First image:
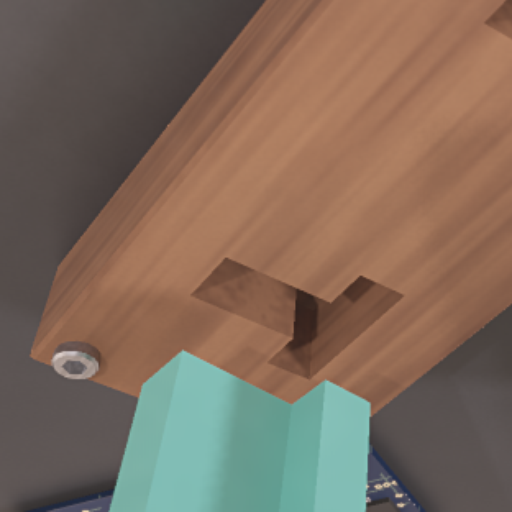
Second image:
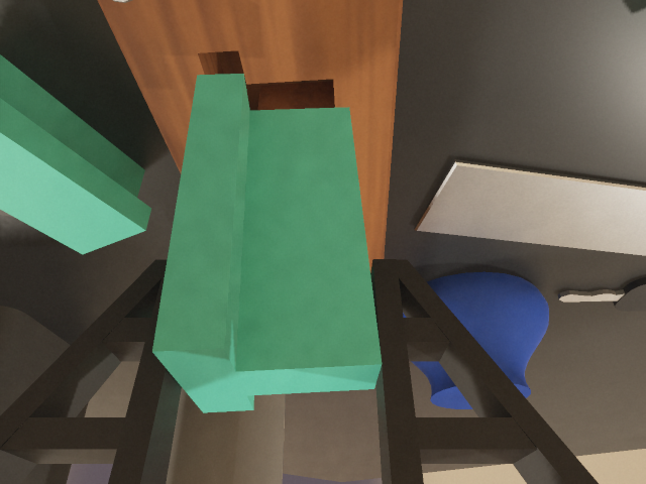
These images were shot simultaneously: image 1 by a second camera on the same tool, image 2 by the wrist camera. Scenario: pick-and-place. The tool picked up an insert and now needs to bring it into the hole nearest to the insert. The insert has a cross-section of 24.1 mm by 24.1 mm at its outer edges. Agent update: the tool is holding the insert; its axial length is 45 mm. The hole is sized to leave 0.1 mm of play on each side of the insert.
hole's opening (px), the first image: (283, 309)
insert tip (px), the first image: (240, 406)
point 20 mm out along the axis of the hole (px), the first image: (272, 444)
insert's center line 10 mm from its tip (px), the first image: (228, 479)
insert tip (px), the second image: (280, 131)
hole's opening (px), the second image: (274, 103)
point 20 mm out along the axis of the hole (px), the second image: (268, 177)
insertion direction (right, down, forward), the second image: [0.00, -0.83, 0.56]
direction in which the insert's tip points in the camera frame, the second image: [-0.05, -0.83, 0.56]
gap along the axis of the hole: 13.4 mm
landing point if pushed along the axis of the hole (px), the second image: (283, 83)
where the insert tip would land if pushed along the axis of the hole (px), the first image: (250, 319)
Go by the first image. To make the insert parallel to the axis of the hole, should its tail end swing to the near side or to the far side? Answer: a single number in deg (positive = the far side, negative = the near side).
1
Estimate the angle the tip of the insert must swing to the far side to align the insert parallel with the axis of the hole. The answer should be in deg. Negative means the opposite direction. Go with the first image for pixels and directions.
-1
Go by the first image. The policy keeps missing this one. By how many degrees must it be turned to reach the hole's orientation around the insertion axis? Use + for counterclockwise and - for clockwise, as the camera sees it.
4°
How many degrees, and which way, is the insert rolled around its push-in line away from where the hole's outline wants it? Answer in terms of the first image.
4° clockwise.
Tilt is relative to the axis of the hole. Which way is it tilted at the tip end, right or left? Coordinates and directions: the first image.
right
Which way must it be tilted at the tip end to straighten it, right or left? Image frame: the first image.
left
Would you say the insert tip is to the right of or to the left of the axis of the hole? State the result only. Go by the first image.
left
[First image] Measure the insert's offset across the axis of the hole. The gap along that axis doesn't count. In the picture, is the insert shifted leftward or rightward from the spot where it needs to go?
It's shifted leftward.
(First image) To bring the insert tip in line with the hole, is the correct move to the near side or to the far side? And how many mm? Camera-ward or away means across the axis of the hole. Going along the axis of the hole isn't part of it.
2.9 mm to the near side
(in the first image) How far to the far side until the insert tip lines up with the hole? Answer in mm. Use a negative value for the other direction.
-2.9
